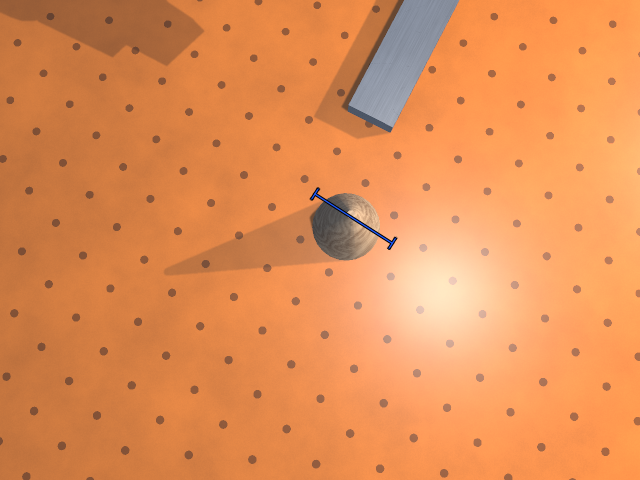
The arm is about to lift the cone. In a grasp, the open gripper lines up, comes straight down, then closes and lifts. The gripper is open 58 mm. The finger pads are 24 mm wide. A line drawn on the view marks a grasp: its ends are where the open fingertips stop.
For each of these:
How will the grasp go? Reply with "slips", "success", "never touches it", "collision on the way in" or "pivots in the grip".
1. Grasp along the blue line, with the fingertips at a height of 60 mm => success
